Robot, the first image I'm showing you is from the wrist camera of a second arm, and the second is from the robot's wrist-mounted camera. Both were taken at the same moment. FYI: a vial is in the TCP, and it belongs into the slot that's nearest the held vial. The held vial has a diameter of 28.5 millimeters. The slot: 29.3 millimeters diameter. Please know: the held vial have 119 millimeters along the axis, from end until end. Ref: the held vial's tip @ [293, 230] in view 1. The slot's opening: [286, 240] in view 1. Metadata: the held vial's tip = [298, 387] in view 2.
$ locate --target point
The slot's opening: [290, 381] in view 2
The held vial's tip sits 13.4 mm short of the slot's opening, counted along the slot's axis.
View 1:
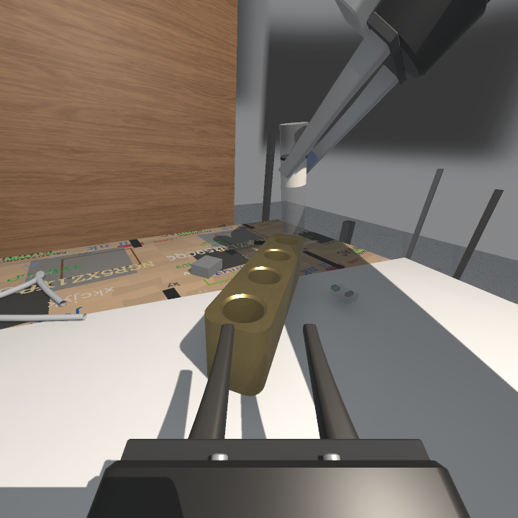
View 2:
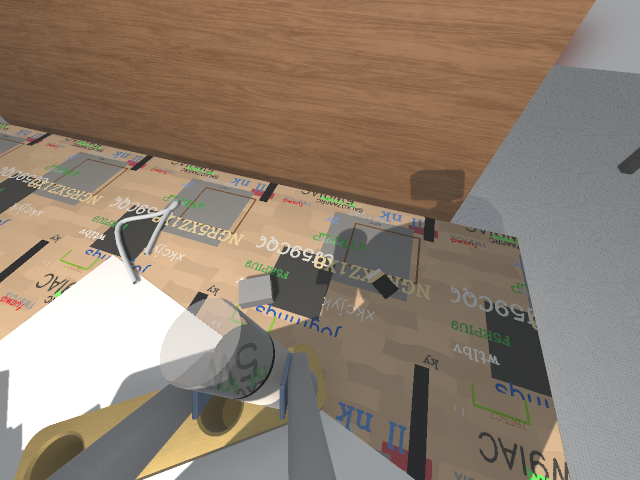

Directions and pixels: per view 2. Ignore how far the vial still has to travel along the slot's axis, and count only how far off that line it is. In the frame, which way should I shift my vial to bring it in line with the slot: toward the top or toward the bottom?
top

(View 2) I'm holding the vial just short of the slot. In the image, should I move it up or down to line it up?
up

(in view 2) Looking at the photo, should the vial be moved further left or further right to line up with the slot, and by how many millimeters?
Further left, 7 mm

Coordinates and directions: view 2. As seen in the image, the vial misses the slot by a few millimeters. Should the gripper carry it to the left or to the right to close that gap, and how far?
To the left, 7 mm

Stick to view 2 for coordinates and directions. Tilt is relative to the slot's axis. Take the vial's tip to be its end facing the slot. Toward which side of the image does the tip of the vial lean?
Right

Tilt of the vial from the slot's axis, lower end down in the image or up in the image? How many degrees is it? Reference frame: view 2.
1° down

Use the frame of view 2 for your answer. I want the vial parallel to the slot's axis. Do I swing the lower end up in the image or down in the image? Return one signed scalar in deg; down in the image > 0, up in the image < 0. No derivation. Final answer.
-1
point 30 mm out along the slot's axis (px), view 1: [288, 217]
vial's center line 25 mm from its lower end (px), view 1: [293, 211]
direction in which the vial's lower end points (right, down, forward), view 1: [0.08, 0.83, 0.56]
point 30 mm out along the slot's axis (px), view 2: [287, 375]
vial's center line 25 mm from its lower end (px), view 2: [287, 381]
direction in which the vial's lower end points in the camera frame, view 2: [0.22, 0.62, 0.76]
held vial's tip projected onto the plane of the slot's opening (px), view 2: [299, 389]
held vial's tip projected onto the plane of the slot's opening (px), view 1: [291, 239]

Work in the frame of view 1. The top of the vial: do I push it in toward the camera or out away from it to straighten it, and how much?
Out away from the camera, 11 degrees

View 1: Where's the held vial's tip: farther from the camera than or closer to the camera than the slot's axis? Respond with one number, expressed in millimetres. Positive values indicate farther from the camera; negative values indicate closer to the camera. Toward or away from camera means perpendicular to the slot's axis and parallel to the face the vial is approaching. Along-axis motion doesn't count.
4

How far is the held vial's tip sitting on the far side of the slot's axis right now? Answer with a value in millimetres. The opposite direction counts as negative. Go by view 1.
4
